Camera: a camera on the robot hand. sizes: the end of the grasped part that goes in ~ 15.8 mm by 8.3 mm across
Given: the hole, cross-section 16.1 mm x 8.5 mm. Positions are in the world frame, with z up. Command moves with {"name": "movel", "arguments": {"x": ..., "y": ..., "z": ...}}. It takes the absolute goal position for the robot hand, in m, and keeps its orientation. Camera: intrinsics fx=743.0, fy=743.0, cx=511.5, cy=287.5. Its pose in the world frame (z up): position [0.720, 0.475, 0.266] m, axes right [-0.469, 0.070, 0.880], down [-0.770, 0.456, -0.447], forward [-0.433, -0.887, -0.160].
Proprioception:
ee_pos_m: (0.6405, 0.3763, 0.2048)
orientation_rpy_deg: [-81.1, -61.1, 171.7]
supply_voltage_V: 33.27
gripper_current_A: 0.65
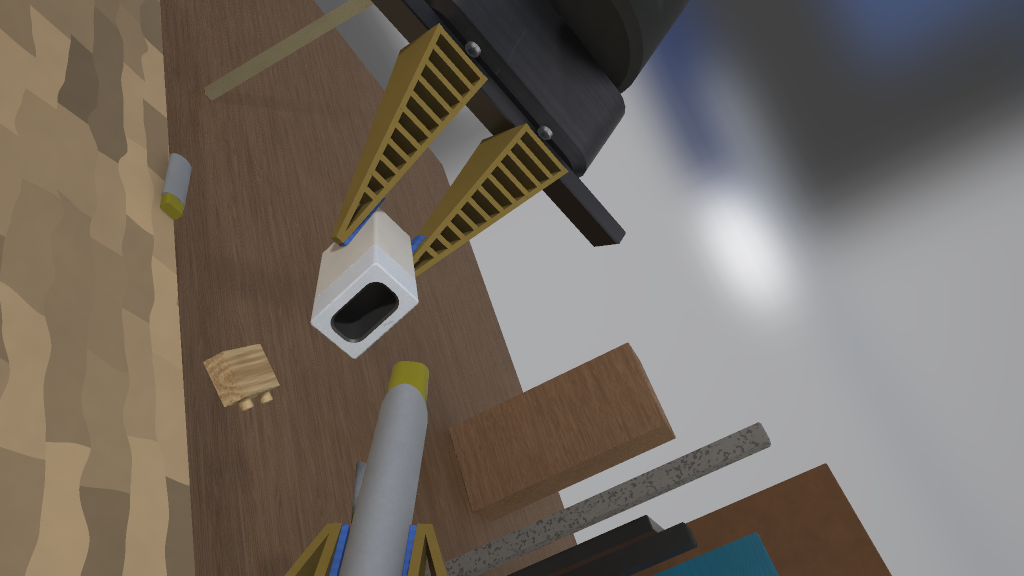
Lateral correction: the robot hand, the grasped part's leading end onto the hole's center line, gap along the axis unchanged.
{"name": "movel", "arguments": {"x": 0.6545, "y": 0.3766, "z": 0.2019}}

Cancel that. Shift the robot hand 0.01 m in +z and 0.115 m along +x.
{"name": "movel", "arguments": {"x": 0.7555, "y": 0.3763, "z": 0.2148}}
